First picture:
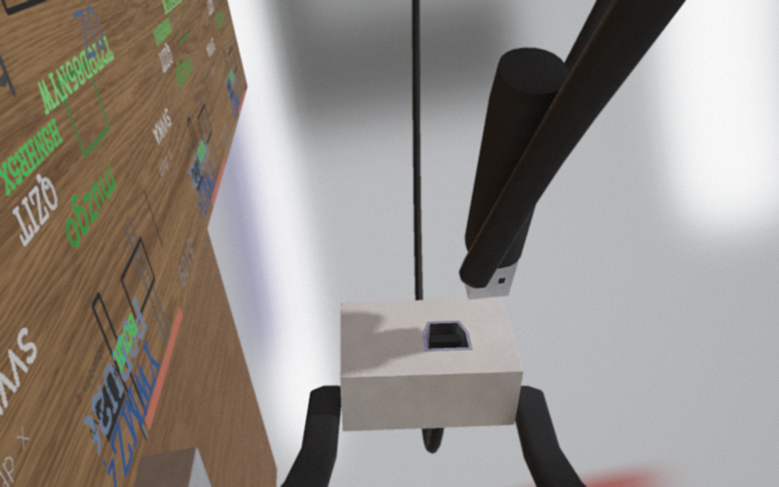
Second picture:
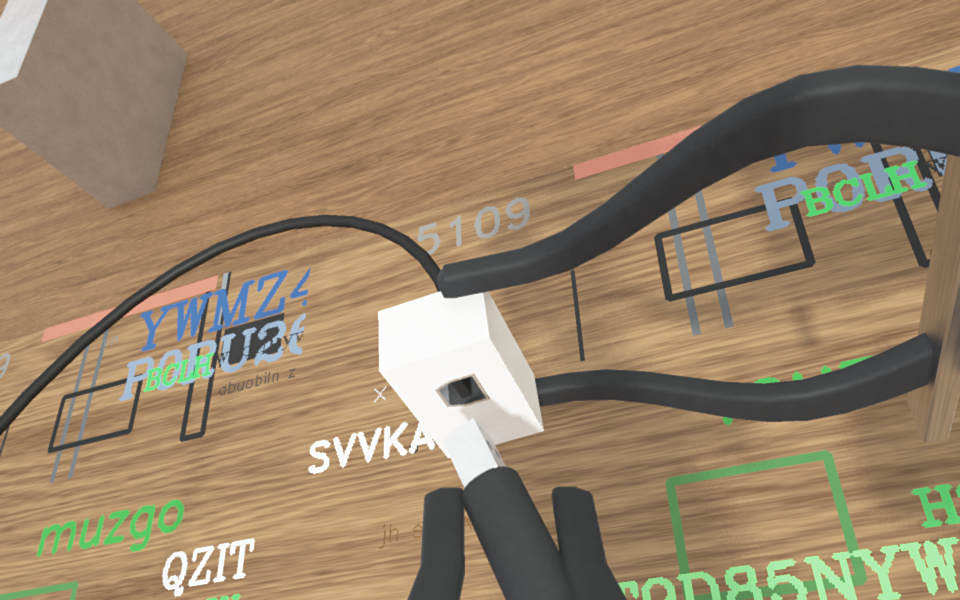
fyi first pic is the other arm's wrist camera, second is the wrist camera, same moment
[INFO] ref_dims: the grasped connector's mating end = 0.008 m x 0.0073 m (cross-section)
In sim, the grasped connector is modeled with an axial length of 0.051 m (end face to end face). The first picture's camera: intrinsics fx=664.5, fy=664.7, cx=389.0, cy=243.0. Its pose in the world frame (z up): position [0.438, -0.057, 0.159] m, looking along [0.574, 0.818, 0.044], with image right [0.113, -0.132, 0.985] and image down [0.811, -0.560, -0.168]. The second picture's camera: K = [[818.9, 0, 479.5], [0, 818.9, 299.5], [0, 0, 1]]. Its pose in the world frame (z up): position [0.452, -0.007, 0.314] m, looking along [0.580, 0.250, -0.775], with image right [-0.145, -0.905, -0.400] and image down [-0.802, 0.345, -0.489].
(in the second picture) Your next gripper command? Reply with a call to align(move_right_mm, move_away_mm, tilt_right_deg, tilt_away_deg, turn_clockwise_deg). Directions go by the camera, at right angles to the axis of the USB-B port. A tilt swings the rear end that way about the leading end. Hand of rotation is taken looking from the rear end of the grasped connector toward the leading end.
align(0.1, 6.8, -16, 5, 5)
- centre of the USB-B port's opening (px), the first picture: (446, 335)
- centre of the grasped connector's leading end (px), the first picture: (484, 283)
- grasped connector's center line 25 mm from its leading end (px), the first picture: (504, 198)
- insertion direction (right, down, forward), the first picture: [-0.01, 0.83, 0.56]
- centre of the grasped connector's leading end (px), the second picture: (465, 437)
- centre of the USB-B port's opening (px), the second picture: (461, 392)
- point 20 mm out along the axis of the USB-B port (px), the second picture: (469, 476)
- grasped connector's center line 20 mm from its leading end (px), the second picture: (506, 522)
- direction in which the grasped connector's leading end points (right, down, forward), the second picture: [-0.37, -0.62, 0.70]
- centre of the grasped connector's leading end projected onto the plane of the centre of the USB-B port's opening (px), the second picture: (459, 372)
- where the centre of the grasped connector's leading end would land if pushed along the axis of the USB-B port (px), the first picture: (477, 341)
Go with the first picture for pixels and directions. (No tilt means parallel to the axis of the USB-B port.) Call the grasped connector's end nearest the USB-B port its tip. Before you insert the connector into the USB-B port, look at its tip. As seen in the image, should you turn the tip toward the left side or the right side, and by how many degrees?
The right side, 3 degrees
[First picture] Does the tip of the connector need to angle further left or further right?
Further right
